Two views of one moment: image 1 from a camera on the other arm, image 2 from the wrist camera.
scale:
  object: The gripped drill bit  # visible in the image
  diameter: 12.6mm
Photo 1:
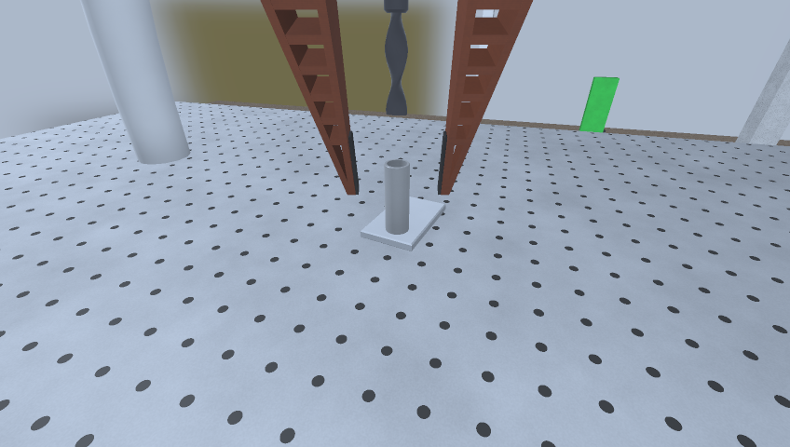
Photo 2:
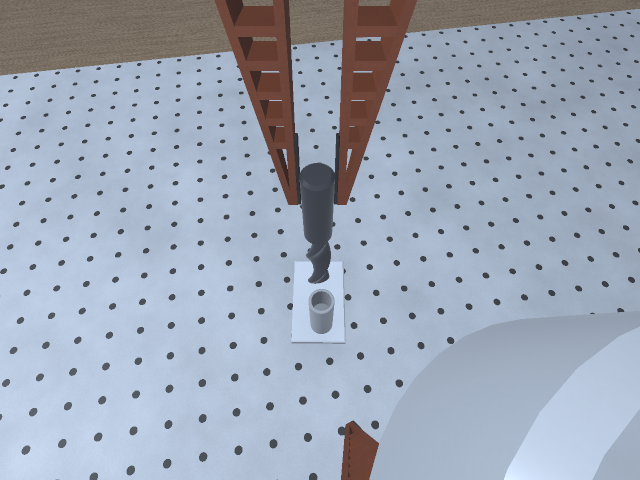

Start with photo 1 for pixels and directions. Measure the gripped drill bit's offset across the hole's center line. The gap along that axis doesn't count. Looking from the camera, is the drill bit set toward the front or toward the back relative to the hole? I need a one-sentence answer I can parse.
It is set toward the back.
